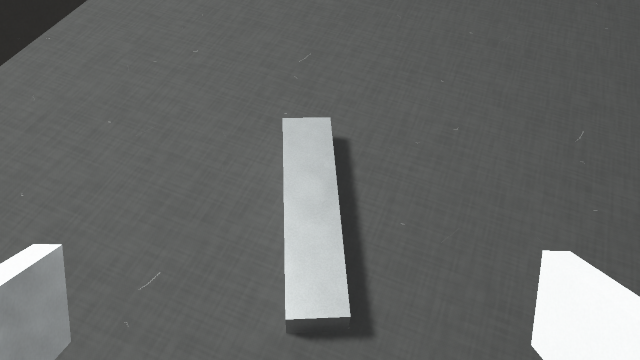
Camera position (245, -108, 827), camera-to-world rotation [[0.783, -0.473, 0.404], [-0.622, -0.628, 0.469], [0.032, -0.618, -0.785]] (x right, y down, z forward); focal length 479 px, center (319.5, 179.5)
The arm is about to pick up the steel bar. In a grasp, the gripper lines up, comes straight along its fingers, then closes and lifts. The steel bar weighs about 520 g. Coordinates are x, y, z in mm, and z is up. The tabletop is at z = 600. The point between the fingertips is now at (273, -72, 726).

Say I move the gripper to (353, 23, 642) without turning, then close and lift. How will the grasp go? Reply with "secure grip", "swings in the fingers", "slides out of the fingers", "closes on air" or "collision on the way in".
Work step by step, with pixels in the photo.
Open fingertips: (213, 141) and (414, 144)
Their height above the table: 42 mm
Way in: clear.
Between the pads: nothing. They close 20 mm to the side of it.
Answer: closes on air

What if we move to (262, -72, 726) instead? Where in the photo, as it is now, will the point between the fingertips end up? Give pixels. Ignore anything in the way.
(263, 324)

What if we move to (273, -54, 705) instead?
(264, 278)

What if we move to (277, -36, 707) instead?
(239, 224)

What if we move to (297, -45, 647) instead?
(308, 297)
